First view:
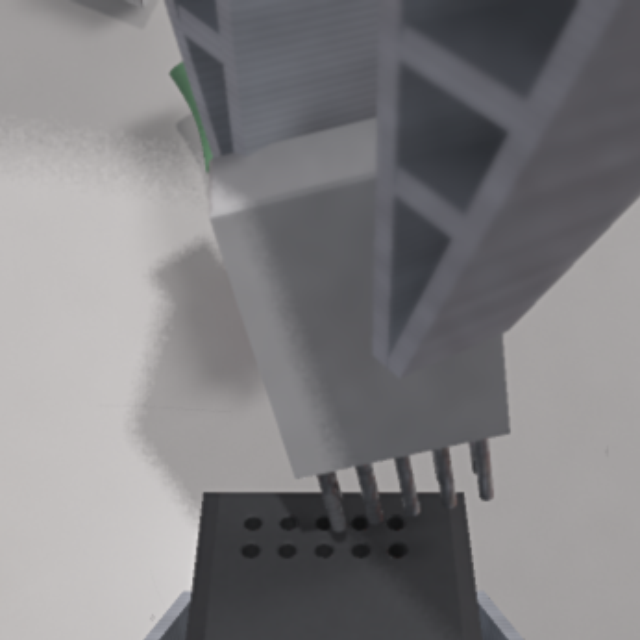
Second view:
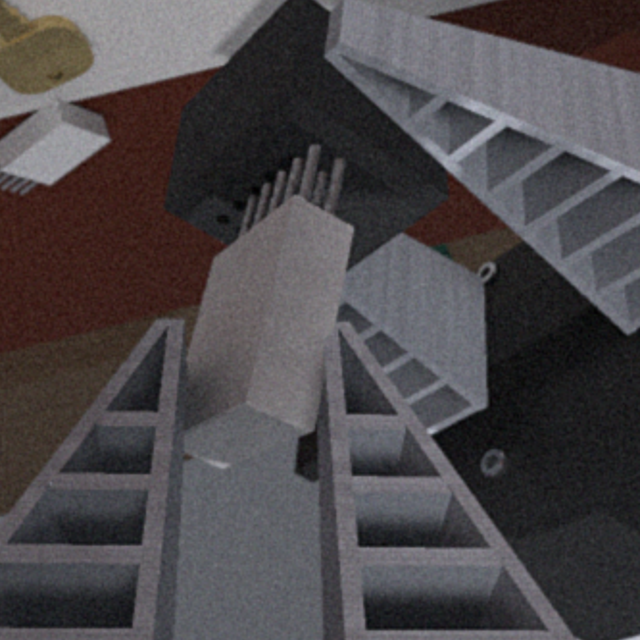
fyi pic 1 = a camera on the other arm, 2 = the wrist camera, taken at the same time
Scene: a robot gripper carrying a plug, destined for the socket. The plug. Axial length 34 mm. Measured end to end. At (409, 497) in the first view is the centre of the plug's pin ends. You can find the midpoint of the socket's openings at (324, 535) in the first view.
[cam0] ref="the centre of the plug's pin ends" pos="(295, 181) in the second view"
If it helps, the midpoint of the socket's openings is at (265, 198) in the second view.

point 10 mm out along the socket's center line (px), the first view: (323, 462)
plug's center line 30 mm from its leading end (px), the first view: (351, 207)
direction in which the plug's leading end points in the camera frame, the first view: [0.20, 0.64, 0.74]
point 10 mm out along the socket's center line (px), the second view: (259, 256)
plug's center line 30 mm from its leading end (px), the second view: (242, 403)
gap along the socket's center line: 3.9 mm
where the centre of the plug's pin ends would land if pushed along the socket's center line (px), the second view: (296, 159)
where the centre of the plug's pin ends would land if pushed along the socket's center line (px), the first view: (407, 525)
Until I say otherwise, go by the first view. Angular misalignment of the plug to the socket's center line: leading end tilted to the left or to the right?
right
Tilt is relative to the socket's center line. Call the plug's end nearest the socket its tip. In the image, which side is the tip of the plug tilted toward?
Right
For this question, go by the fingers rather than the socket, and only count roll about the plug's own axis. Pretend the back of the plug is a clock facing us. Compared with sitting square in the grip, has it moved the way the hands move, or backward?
It has moved the way the hands move, 30°.
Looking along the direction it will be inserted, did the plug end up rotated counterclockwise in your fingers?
No
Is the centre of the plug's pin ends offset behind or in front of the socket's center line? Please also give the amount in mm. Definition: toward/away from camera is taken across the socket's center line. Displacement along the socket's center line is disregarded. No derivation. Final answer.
behind, 1.8 mm
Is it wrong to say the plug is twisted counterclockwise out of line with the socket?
No
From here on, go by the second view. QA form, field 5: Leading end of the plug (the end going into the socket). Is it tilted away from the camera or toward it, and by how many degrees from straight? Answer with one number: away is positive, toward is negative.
-9°
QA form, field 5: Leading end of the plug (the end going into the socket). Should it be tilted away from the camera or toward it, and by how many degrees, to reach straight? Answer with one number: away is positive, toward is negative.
9°
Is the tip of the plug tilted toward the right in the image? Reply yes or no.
yes
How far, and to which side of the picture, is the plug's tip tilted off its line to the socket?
7° to the right
